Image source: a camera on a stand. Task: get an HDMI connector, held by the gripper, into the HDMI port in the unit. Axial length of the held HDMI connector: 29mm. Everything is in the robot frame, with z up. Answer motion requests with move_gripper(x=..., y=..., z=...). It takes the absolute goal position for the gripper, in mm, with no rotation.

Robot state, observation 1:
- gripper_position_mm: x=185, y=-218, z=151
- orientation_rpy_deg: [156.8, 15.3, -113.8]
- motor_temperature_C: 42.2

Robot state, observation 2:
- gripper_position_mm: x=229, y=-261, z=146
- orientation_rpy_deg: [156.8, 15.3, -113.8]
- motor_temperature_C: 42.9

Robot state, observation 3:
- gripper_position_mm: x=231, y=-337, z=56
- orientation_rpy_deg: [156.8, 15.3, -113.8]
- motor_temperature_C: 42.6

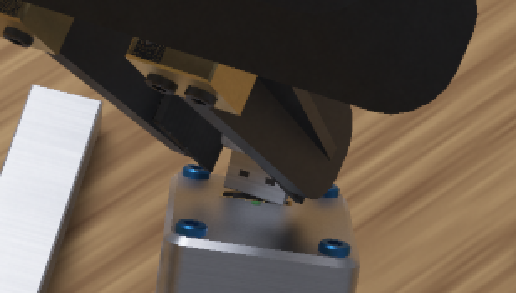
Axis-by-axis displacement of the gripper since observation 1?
x=46, y=-119, z=-95
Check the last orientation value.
[156.8, 15.3, -113.8]
